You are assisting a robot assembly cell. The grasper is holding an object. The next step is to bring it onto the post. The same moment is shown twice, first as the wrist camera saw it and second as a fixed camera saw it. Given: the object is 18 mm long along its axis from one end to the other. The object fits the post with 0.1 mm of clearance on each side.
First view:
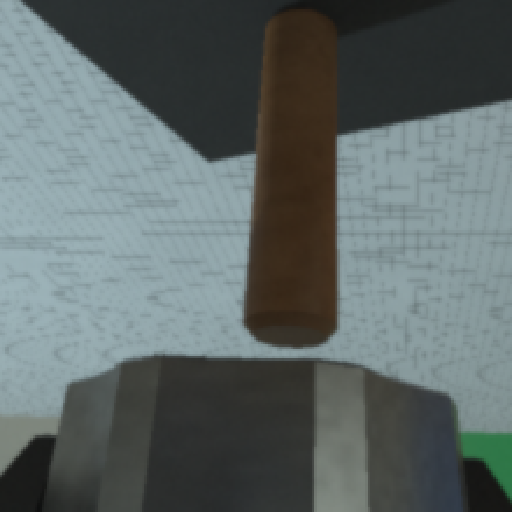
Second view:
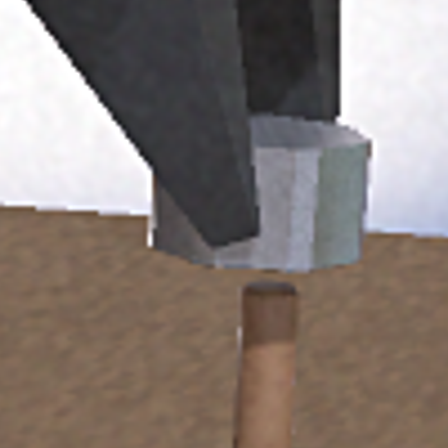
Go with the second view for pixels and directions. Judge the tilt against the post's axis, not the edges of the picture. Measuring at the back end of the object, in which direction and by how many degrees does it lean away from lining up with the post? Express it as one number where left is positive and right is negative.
-1.8°
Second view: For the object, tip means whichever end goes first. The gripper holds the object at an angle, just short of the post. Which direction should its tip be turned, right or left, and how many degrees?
Right, 1.8 degrees
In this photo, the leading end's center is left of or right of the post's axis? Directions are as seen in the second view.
left
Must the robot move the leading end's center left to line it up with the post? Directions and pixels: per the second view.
no
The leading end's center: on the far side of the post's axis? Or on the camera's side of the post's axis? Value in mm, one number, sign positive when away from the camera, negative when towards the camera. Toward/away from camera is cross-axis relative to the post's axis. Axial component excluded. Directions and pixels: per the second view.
-1.4
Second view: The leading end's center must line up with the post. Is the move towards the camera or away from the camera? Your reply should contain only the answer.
away
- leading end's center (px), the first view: (261, 400)
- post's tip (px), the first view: (289, 337)
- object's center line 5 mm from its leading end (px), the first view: (257, 475)
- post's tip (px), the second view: (269, 285)
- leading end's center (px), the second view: (255, 250)
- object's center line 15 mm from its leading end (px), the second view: (262, 149)
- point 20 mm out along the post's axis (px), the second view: (275, 150)
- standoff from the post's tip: 5.3 mm
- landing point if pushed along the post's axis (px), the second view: (253, 286)
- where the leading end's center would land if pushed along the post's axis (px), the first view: (265, 330)
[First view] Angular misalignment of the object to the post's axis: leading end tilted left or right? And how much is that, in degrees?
left, 0.7°
